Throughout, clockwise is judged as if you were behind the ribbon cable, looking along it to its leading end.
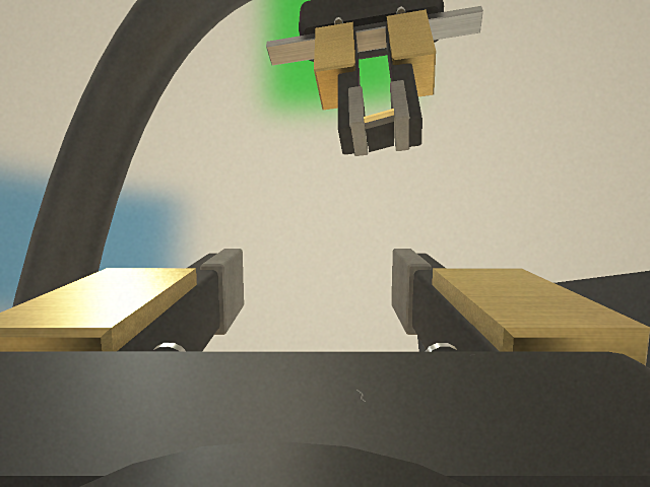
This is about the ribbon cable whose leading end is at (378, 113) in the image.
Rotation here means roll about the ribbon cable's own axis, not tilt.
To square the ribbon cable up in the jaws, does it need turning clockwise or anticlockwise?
Anticlockwise
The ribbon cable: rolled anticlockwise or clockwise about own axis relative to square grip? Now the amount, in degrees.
Clockwise, 9°
